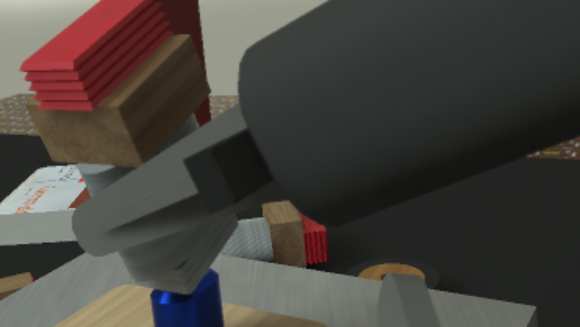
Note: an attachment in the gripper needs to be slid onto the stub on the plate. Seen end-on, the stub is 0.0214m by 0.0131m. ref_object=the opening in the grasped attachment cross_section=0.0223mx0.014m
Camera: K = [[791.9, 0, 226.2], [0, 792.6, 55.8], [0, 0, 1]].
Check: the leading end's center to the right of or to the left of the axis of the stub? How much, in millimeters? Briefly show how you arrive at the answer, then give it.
Leading end at (188,253), stub at (184,277)
Gap along the axis ≈ 6.6 mm
Pushed straight on, it lands at (191,277)
Its miss has a component of 6.9 px right
Scale that way ≈ 3.84 px/mm
Offset = 6.9 / 3.84 = 1.8 mm
Answer: right, 1.8 mm
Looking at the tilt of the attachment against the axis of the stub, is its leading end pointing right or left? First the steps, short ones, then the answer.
Leading end at (188,253)
50 mm back along its center line: (118,92)
If it were straight, that would be at (166,64)
The difference has a component of 49.1 px left
At about 4.16 px/mm, that's 49.1 / 4.16 = 11.8 mm
Its top leans asin(11.8 / 50) = 14° that way, so its leading end points right
Answer: right
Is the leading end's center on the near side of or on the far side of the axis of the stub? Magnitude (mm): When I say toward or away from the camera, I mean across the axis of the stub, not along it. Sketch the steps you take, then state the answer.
Leading end at (188,253), stub at (184,277)
Gap along the axis ≈ 6.6 mm
Pushed straight on, it lands at (191,277)
Its miss has a component of 0.5 px to the near side
Scale that way ≈ 1.61 px/mm
Offset = 0.5 / 1.61 = 0.3 mm
Answer: near side, 0.3 mm
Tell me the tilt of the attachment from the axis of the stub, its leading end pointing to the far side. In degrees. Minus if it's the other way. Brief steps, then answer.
If it were straight, the attachment would be seen about 68° from end-on
It's seen about 53° from end-on
Its top leans 68 - 53 = 15° to the near side, so its leading end points to the far side
Answer: +15
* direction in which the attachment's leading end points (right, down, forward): [0.30, 0.86, 0.42]
